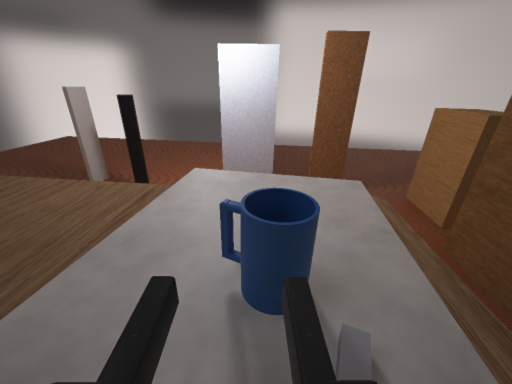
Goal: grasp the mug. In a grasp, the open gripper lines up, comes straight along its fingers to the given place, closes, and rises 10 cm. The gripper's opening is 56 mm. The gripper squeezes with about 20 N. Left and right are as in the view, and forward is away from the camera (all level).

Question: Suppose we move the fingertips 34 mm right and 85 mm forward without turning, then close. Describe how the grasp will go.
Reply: A finger hits the mug on the way in.
